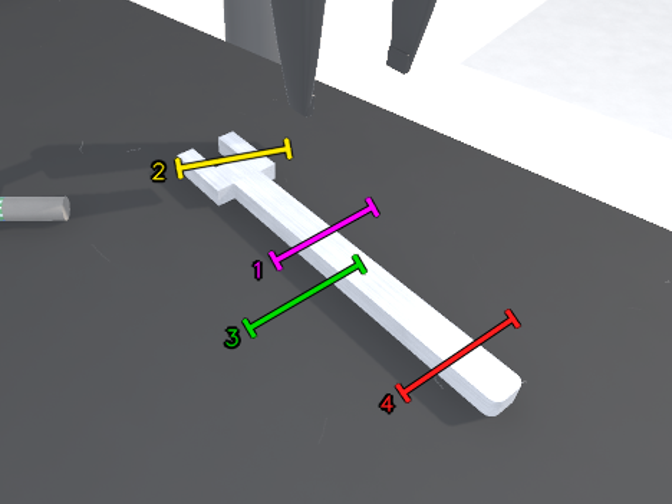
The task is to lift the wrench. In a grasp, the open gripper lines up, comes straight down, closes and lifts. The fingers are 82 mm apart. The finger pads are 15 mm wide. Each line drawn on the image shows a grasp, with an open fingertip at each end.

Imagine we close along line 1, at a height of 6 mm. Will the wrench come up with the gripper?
Yes.
